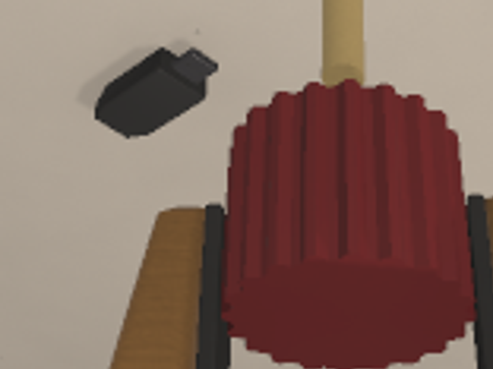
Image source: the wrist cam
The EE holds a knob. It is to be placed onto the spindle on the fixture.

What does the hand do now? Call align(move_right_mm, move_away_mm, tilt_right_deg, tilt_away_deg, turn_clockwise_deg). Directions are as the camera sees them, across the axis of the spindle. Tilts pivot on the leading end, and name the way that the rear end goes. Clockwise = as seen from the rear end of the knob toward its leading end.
align(0.0, 0.1, 0, 0, 0)
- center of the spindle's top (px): (343, 78)
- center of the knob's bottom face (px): (344, 153)
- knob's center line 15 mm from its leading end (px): (347, 267)
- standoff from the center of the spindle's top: 11.1 mm
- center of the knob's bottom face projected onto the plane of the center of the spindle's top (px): (343, 78)
